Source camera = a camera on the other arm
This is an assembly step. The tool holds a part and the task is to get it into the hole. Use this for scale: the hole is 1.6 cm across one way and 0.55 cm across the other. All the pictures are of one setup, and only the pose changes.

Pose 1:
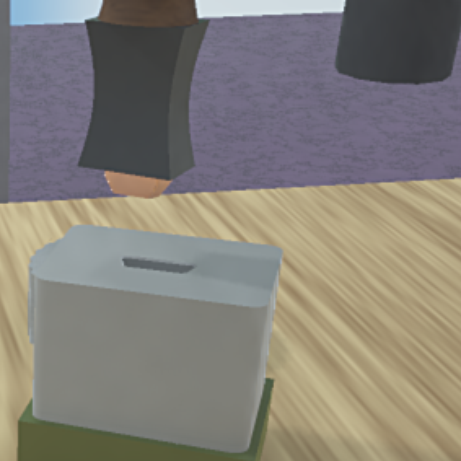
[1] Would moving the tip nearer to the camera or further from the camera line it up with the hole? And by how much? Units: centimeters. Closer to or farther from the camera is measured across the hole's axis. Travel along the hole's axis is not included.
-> 0.1 cm nearer
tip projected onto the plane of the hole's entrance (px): [129, 261]

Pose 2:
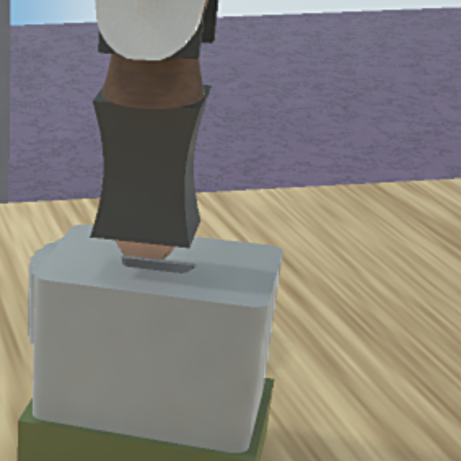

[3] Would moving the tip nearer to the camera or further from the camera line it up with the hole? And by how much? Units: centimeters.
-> 0.2 cm further
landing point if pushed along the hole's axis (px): [143, 267]
